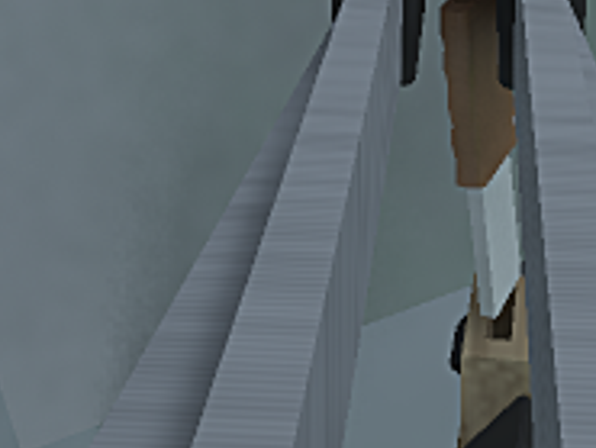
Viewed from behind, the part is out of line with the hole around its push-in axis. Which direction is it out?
Clockwise
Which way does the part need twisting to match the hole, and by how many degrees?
Counterclockwise, 17°
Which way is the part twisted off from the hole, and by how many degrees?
Clockwise, 17°
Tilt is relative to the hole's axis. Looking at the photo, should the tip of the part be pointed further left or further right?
It should be pointed further left.
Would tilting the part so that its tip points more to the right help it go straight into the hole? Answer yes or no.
no
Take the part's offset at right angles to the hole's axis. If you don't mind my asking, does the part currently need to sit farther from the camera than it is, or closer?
farther
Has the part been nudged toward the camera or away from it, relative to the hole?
Toward it
